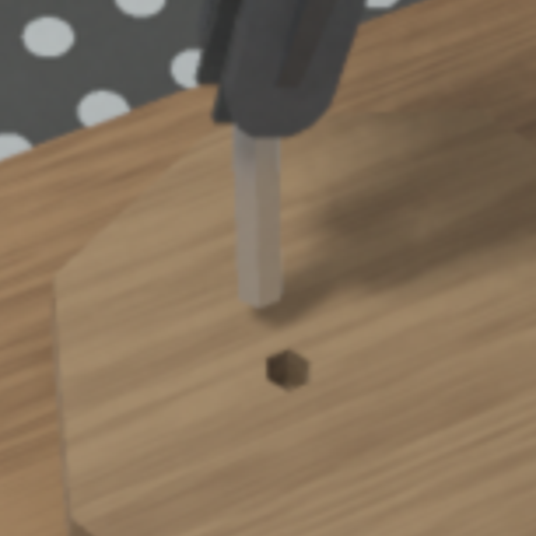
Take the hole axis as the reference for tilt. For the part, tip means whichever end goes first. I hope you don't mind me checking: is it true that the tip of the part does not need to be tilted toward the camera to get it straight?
Yes
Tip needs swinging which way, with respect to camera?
Away from the camera.
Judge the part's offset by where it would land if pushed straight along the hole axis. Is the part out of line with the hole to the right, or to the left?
left
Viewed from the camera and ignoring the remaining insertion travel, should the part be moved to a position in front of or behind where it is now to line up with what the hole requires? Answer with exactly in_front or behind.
in_front
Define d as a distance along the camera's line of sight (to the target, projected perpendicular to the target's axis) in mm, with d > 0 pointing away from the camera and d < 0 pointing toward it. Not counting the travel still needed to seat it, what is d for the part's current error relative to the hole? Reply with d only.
8
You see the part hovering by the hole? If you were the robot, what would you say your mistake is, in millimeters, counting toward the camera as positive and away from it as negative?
-8 mm
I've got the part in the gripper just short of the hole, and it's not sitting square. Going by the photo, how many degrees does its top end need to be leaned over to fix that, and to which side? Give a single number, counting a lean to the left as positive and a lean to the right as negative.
-10.9°
